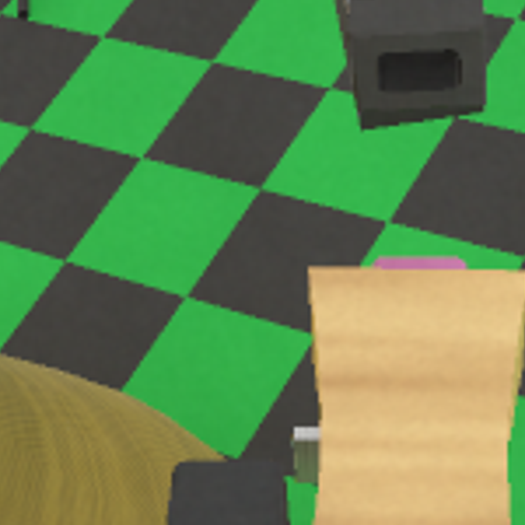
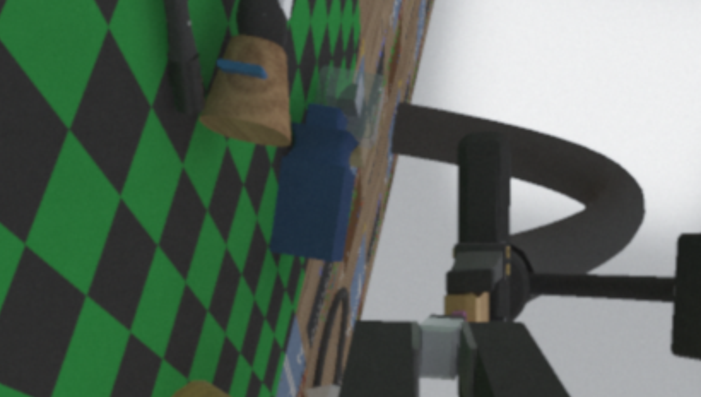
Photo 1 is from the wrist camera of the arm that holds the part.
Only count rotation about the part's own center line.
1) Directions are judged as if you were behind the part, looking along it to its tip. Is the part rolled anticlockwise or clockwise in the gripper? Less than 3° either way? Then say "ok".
ok
